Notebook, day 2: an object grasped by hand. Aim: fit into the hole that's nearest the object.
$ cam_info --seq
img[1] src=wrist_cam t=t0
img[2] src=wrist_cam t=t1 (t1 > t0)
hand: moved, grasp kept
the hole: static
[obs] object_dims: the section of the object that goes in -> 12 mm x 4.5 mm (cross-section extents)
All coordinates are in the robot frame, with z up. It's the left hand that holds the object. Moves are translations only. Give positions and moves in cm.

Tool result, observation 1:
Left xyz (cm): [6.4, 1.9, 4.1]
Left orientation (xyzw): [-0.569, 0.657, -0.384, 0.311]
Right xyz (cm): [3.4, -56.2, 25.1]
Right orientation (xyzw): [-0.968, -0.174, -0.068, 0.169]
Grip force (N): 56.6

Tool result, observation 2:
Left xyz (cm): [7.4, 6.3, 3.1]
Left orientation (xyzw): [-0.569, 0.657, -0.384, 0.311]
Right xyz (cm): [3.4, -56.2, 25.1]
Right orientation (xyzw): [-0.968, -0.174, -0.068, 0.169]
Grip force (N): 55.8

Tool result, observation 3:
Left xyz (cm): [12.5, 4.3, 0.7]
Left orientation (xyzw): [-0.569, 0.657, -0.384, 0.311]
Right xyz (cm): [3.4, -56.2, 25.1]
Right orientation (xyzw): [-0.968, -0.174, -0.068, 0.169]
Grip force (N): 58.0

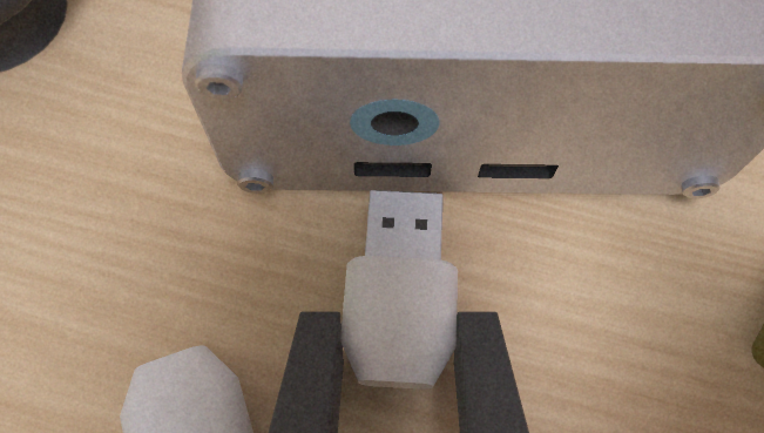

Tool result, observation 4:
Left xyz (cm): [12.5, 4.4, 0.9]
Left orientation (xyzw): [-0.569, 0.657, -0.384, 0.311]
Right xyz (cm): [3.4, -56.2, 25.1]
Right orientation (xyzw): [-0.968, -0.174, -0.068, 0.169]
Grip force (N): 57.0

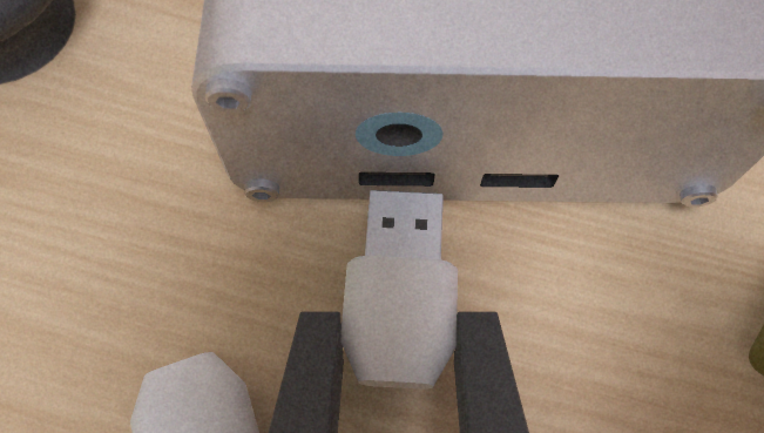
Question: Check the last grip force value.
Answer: 57.0 N
